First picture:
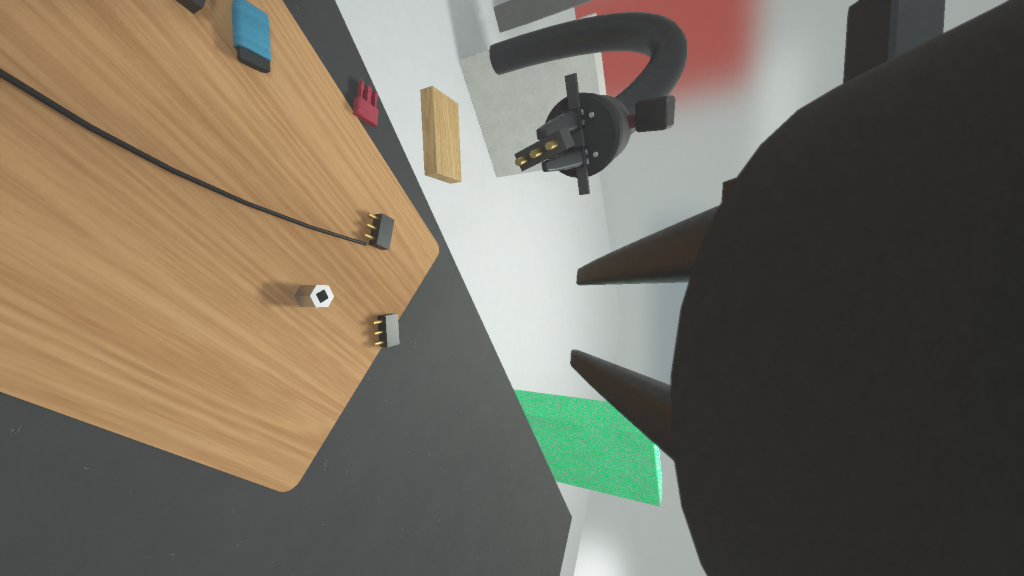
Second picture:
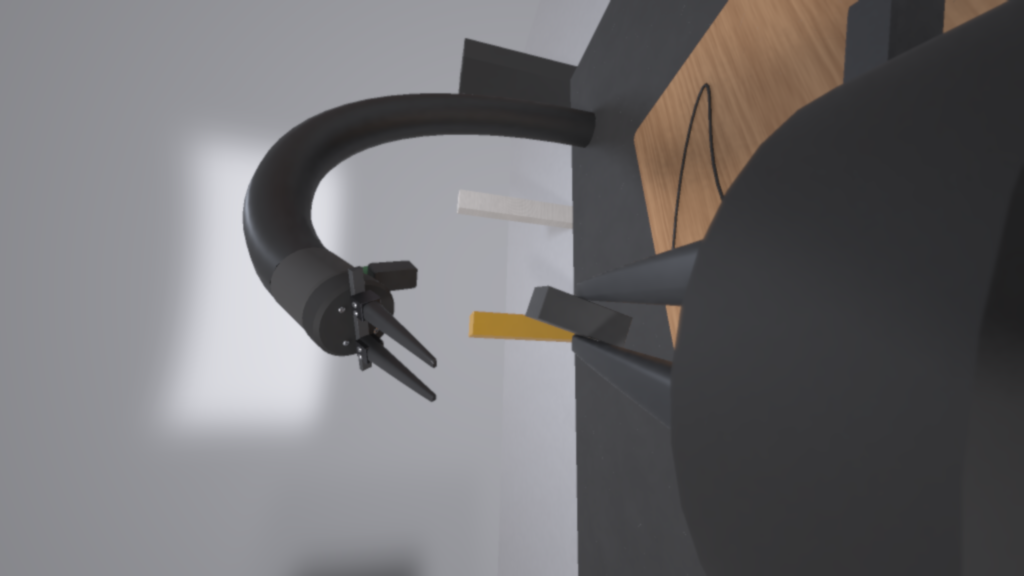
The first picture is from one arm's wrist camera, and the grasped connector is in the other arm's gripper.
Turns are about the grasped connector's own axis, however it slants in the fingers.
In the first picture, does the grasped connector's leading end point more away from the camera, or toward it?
toward
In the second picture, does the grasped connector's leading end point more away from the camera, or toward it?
away
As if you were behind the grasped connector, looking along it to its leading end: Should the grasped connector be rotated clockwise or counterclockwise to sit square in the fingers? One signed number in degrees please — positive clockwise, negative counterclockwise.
-15
